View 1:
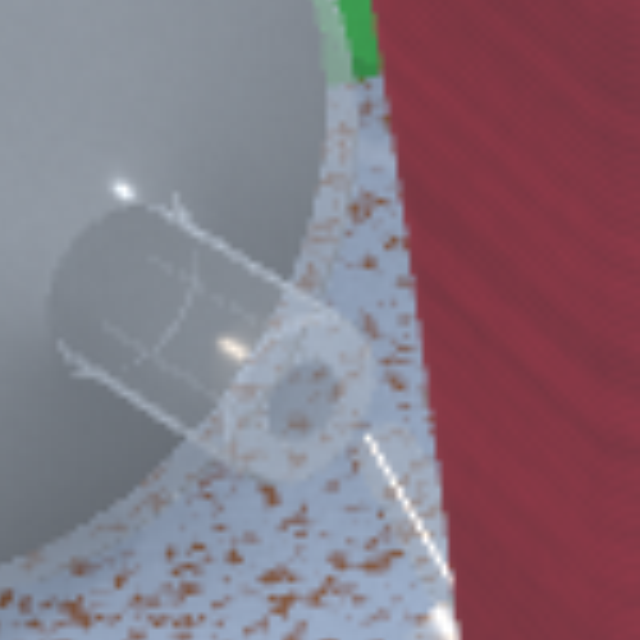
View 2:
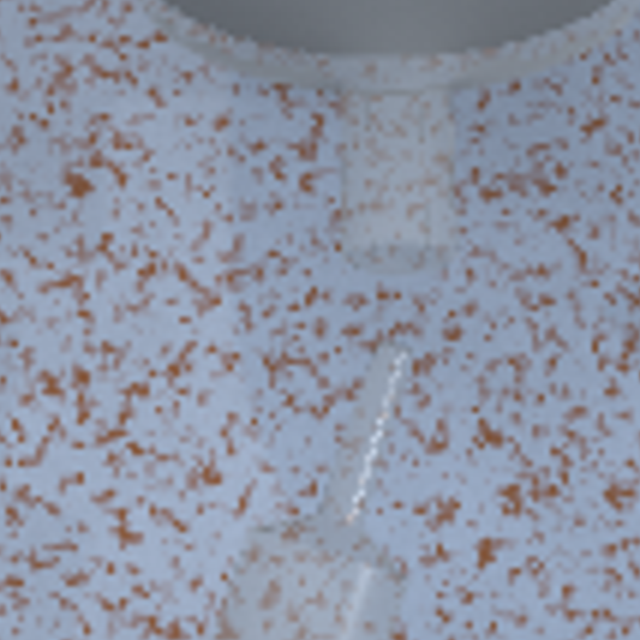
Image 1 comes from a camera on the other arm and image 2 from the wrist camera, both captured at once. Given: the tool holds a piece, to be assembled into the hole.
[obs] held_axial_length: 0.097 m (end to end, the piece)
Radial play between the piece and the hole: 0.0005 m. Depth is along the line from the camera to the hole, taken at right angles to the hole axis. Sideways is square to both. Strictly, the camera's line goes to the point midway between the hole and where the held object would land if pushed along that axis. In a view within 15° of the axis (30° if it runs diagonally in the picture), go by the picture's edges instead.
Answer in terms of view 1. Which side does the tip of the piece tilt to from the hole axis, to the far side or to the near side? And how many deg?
far side, 5 degrees

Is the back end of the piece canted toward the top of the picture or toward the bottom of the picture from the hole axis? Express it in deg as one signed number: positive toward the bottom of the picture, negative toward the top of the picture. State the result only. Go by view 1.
+19

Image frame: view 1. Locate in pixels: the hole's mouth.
(303, 402)

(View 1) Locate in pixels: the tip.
(383, 447)

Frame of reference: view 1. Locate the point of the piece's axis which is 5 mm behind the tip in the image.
(416, 503)

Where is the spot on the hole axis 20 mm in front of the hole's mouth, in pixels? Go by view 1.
(530, 545)

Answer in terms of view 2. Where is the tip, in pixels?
(395, 345)

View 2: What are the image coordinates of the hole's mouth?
(399, 259)

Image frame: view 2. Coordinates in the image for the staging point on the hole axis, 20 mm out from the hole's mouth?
(402, 479)

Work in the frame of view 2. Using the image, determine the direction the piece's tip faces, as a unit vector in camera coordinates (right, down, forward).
[0.31, -0.95, -0.05]

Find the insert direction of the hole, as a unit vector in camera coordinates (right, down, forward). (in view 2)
[0.01, -1.00, 0.09]

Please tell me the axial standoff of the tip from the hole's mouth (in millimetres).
8.4 mm

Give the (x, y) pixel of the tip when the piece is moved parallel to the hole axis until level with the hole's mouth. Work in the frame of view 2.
(393, 255)

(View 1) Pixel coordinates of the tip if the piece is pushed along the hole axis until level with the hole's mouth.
(290, 388)

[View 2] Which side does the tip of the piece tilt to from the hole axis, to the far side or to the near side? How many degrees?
near side, 6 degrees

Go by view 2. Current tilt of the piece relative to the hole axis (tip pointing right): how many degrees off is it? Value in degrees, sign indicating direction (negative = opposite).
+18

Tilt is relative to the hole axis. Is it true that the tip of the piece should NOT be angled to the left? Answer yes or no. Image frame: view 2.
no
